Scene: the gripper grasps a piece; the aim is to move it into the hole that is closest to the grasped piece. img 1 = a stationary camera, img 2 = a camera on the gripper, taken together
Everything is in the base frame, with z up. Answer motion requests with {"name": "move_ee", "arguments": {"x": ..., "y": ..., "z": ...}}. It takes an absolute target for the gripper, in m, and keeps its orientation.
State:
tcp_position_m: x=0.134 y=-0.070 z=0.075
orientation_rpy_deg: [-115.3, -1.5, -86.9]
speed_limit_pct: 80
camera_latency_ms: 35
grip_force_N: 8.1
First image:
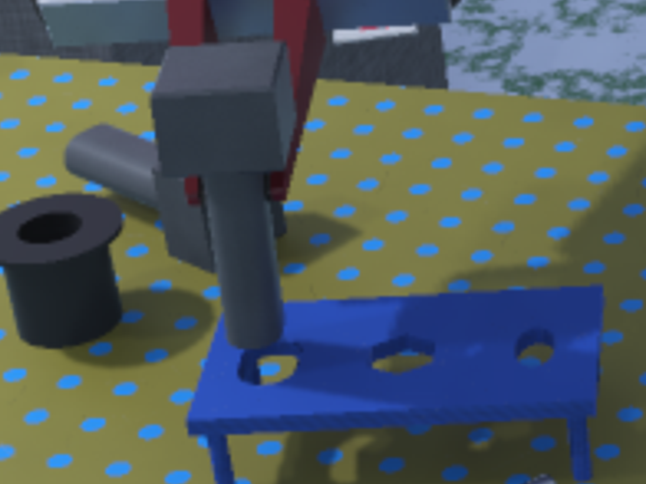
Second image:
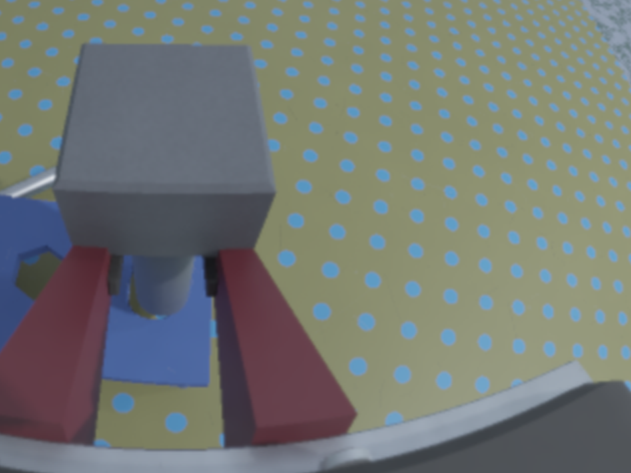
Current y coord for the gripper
-0.070
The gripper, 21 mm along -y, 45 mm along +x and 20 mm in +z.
{"name": "move_ee", "arguments": {"x": 0.179, "y": -0.091, "z": 0.095}}
